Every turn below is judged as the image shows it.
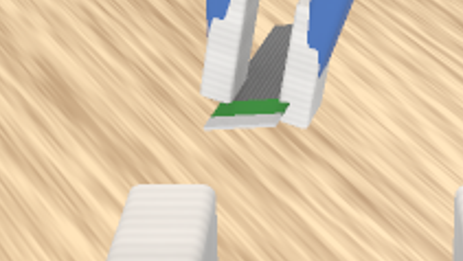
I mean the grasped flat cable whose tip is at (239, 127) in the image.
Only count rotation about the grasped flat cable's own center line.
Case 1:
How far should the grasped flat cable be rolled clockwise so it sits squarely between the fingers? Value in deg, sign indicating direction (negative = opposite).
25.2
